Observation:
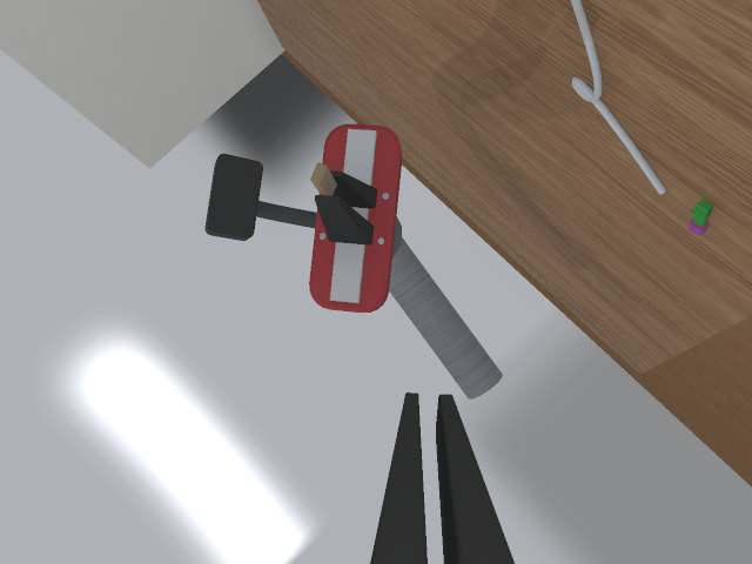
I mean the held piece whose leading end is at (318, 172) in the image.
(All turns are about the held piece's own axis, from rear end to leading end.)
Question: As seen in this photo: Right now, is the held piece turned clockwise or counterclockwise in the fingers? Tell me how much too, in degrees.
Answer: 16° clockwise
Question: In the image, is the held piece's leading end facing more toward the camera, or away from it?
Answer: toward
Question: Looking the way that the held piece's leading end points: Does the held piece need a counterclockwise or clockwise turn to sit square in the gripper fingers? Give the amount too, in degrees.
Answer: 16° clockwise
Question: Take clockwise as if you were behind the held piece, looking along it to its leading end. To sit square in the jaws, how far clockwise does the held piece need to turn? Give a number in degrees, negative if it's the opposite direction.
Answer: 16
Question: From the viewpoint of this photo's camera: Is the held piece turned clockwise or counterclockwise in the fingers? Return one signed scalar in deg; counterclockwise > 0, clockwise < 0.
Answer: -16
